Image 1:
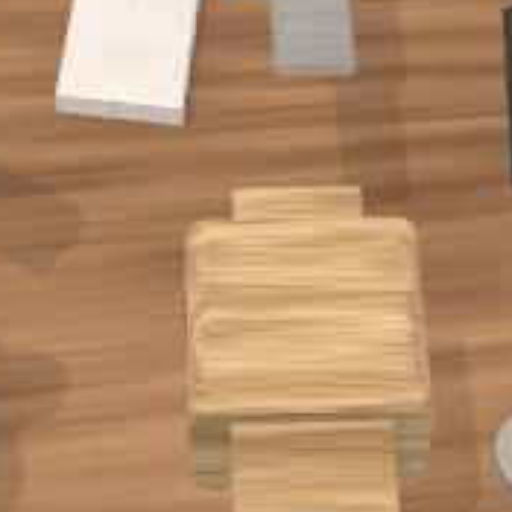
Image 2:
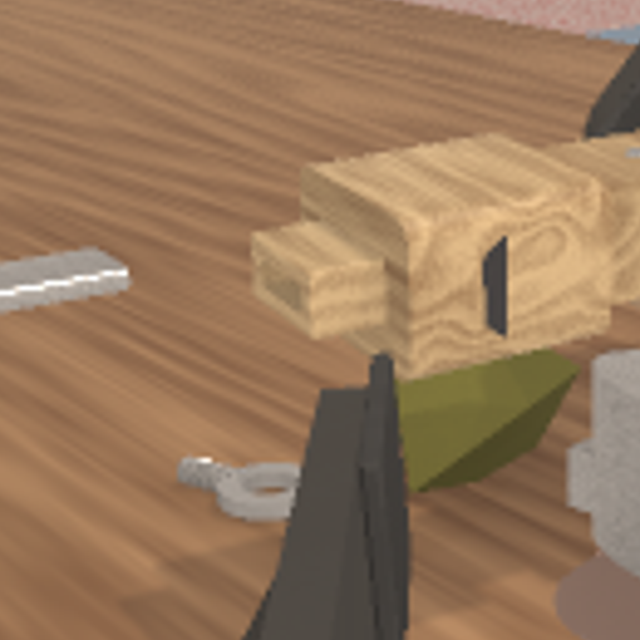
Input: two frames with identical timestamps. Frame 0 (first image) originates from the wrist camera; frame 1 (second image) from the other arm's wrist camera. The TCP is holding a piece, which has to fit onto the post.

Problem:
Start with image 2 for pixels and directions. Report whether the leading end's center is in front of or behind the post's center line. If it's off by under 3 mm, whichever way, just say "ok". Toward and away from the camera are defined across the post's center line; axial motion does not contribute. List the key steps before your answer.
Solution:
Image 2: leading end at [280, 285], post at [110, 268]
Image 1: leading end at [295, 205], post at [315, 68]
Let g be the gap along the axis, d the offset away from image 2's camera, and s the offset downward in image 2
s ≈ 6.2 mm
In image 2 it looks 21.8 mm out along the axis: 0.94 g - 0.33 d = 21.8
In image 1 it looks -5.0 mm across the axis (right is positive): 0.89 d - 0.46 s = -5.0
Solving: g = 22.3 mm, d = -2.4 mm
So: ok

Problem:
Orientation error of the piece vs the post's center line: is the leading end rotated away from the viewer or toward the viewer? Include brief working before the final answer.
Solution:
Leading end at [280, 285]
50 mm back along its center line: [589, 221]
If it were straight, that would be at [583, 229]
The difference has a component of 7.2 px toward the viewer
At about 3.76 px/mm, that's 7.2 / 3.76 = 1.9 mm
Its tail end leans asin(1.9 / 50) = 2° that way, so its leading end points away from the viewer
So: away
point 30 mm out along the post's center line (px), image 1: [330, 228]
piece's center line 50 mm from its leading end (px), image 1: [311, 500]
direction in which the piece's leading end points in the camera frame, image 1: [-0.03, -0.88, 0.47]
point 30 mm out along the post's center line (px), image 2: [316, 233]
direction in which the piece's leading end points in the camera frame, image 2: [-0.87, 0.17, -0.47]
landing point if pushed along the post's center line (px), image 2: [125, 314]
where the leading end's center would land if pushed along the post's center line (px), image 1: [286, 90]

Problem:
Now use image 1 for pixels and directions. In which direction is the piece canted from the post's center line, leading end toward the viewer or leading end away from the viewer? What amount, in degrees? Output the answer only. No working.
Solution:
away, 2°

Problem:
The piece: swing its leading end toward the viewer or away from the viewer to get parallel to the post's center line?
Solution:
toward

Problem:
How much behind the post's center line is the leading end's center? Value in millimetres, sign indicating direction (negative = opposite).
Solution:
4.5

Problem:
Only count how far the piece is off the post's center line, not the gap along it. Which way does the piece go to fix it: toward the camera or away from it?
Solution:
Toward the camera, 4.5 mm.
